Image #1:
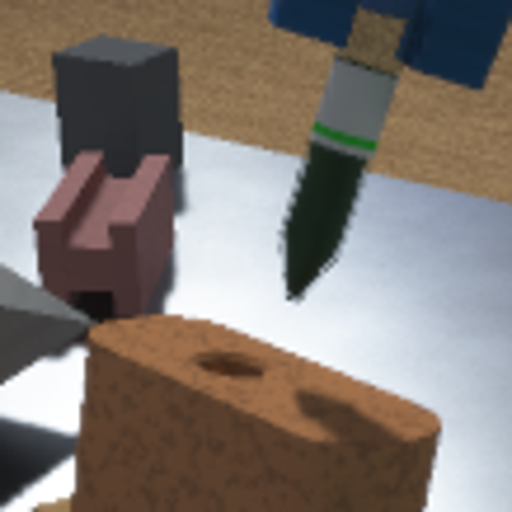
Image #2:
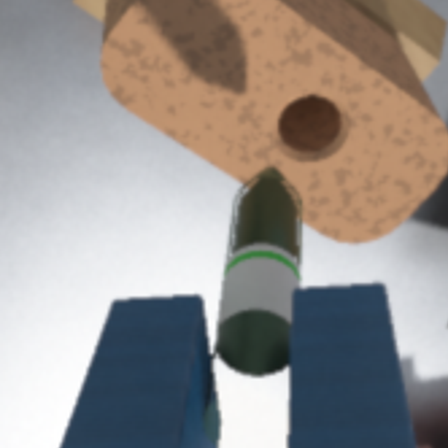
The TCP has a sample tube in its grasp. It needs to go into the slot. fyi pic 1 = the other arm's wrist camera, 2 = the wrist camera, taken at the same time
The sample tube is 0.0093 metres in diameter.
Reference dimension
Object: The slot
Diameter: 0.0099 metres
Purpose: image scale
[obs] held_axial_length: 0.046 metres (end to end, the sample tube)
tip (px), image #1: [292, 299]
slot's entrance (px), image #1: [232, 364]
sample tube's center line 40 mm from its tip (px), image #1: [379, 27]
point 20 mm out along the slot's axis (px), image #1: [250, 231]
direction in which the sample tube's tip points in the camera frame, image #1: [-0.29, 0.91, 0.30]
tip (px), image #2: [270, 172]
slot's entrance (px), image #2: [310, 127]
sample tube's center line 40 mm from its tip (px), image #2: [253, 380]
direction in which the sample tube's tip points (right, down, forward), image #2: [0.01, -0.38, 0.92]
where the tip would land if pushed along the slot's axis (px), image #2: [262, 134]
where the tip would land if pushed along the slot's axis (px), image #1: [281, 370]

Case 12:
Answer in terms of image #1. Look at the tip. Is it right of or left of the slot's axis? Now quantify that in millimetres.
right, 7 mm

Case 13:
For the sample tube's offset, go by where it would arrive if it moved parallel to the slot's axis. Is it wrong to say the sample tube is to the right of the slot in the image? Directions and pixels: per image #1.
No

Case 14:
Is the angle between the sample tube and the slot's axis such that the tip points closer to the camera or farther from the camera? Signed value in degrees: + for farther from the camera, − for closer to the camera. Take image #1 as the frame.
-1
